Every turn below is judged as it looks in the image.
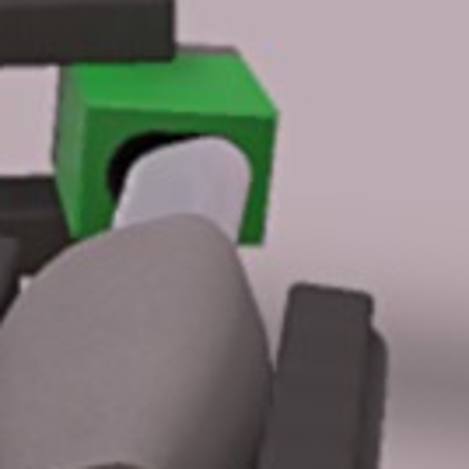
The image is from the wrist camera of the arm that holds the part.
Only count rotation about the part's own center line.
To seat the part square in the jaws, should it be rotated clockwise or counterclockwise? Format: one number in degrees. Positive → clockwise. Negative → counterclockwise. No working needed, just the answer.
24.8
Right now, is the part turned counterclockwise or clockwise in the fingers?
Counterclockwise
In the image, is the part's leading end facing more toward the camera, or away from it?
Away
